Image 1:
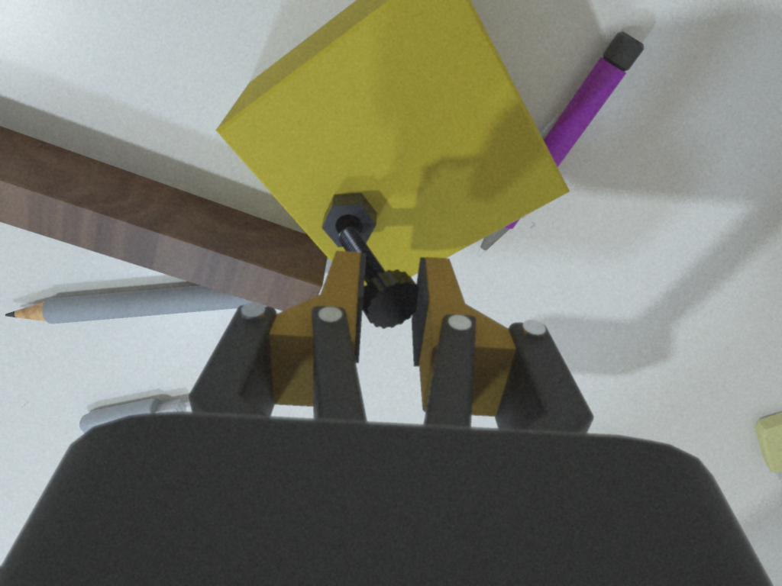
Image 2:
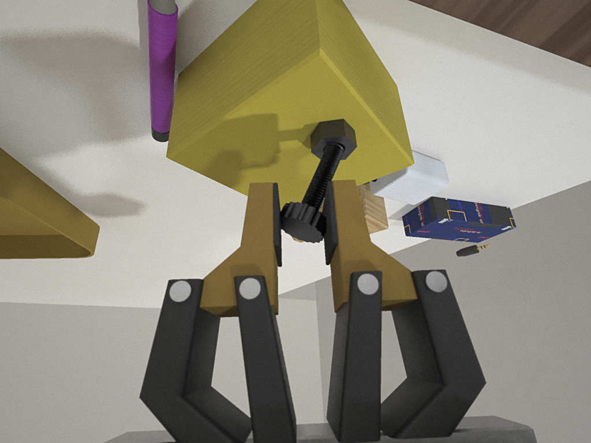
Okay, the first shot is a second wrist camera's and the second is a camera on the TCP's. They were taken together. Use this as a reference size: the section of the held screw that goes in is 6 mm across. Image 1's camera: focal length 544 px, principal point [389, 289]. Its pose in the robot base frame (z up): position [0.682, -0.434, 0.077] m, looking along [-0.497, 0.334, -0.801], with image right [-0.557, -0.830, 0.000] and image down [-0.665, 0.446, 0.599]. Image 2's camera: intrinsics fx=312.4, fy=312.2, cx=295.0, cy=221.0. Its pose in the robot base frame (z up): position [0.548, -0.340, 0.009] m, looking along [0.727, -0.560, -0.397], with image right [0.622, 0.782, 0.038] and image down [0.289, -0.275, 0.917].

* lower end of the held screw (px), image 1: [347, 235]
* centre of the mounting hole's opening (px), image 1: [348, 226]
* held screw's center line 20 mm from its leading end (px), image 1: [375, 277]
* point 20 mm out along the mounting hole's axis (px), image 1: [344, 266]
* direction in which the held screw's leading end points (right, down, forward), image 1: [-0.41, -0.60, 0.69]
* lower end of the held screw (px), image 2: [335, 148]
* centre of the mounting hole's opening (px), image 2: [334, 149]
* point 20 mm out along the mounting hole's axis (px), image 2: [339, 203]
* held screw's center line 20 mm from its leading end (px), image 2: [313, 198]
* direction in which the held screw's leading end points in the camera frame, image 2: [0.38, -0.83, 0.40]
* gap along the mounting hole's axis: 1.3 mm
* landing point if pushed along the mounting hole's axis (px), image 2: [335, 145]
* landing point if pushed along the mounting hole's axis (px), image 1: [348, 233]
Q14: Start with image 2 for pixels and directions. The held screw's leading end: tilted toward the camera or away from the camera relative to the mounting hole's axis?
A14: away
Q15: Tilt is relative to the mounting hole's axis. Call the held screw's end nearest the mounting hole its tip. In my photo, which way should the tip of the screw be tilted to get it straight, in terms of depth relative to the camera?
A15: Toward the camera
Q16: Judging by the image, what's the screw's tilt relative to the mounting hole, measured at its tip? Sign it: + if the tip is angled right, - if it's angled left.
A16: 24°
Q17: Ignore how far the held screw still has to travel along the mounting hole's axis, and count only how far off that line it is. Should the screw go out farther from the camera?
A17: Yes
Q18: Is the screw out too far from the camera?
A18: No
